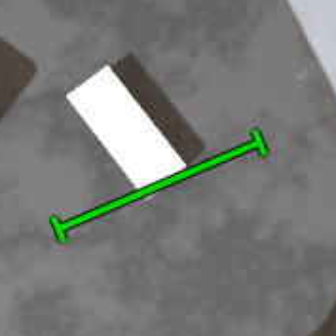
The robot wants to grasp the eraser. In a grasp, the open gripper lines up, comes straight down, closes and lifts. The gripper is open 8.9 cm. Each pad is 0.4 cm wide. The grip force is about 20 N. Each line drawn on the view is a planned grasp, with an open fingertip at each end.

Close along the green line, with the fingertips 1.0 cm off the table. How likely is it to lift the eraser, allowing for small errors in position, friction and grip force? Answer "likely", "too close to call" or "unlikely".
unlikely
